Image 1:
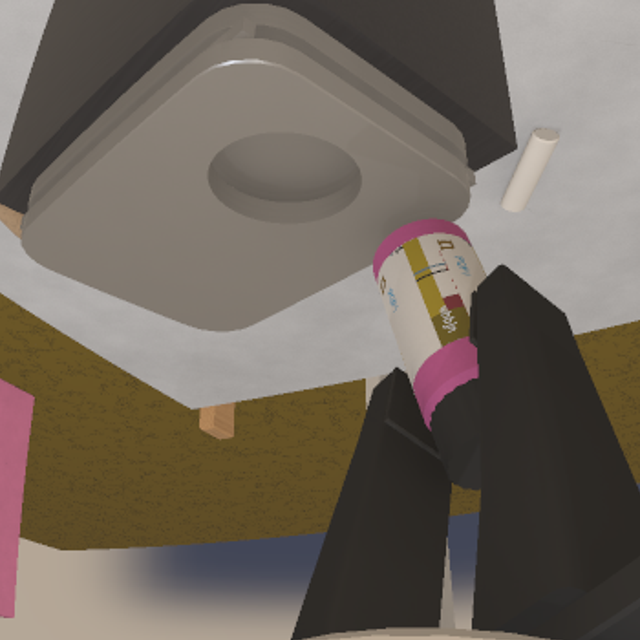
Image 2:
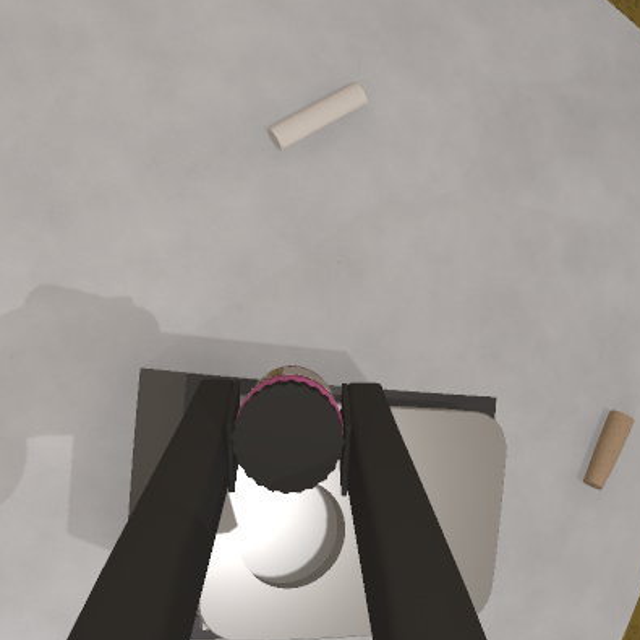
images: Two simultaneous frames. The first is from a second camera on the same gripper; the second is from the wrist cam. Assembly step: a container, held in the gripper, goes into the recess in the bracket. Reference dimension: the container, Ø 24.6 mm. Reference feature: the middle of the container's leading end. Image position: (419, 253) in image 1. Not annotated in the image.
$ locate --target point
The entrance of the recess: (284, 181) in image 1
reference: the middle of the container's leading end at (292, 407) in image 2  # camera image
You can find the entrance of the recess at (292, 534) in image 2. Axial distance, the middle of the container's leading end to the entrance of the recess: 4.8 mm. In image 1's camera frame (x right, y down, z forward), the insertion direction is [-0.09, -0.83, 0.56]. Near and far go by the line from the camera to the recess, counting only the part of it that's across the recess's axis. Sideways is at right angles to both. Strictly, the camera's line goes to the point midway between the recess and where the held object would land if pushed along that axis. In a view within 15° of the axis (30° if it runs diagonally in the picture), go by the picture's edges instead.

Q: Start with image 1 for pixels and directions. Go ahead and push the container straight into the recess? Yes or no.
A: No. Swing the container's rear end 11° left and 18° away from the camera, pivoting on its leading end. Move the container 31 mm left and 24 mm towards the camera. Then slide it straight in.
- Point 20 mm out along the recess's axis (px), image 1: (281, 259)
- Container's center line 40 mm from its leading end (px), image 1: (470, 375)
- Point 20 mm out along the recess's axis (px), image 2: (317, 550)
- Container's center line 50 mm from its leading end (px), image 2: (288, 431)
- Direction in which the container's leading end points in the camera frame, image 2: [0.01, 0.06, 1.00]
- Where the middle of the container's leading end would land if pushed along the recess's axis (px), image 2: (286, 406)
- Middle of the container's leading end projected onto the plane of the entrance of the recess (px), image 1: (418, 236)
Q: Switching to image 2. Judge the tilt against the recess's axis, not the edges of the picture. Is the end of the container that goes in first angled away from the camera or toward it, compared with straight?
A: away
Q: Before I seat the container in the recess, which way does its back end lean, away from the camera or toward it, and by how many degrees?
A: Toward the camera, by 18 degrees.
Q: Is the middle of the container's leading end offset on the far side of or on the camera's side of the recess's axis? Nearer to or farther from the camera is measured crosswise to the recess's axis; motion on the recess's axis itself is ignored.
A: Camera's side
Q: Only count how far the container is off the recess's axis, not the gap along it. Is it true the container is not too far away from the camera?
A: Yes
